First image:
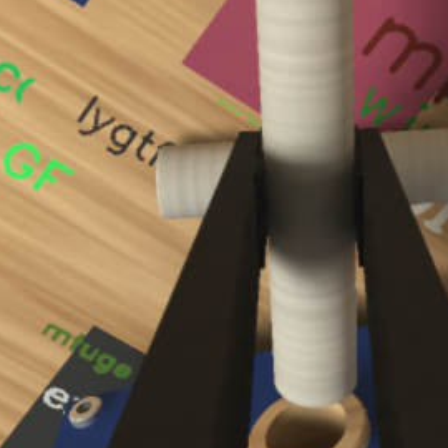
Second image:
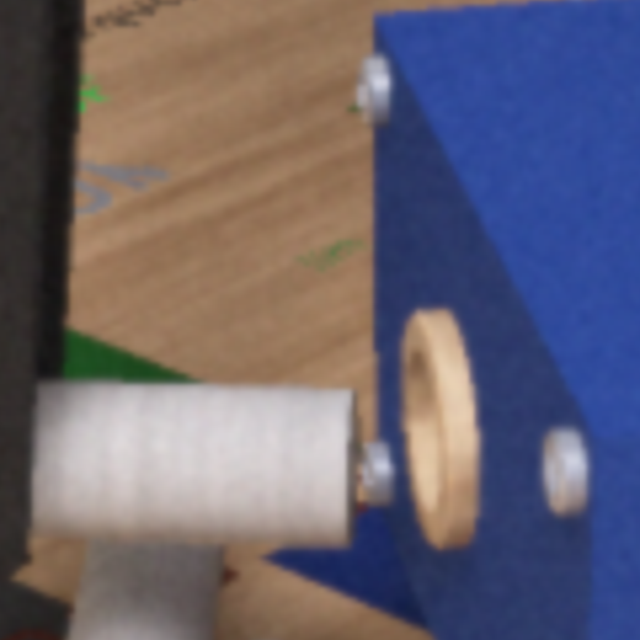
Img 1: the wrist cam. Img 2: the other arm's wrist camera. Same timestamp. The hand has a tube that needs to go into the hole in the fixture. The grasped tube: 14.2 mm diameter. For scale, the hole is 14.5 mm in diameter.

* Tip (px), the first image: (315, 377)
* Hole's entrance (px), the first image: (306, 429)
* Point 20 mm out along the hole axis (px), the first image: (270, 334)
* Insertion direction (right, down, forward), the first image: [0.29, 0.90, 0.32]
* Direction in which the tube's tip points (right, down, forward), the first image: [0.03, 0.94, 0.34]
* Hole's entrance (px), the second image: (423, 431)
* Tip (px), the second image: (352, 468)
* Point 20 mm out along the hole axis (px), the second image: (199, 452)
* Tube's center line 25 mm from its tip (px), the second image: (76, 460)
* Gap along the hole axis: 6 mm
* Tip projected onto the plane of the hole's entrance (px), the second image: (415, 462)
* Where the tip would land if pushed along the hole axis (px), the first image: (325, 403)
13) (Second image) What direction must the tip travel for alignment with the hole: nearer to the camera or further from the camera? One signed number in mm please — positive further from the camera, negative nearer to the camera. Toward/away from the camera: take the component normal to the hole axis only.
-5
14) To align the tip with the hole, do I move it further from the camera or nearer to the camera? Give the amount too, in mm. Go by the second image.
Nearer, 5 mm
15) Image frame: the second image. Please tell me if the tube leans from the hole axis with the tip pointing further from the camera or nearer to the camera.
Nearer
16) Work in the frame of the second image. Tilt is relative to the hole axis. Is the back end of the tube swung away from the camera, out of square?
Yes
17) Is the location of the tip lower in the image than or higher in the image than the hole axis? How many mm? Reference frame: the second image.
Lower, 3 mm
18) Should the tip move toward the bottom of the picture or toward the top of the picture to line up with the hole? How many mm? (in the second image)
Up, 3 mm
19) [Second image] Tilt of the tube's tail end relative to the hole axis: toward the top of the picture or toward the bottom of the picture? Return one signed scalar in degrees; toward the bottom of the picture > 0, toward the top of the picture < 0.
-7
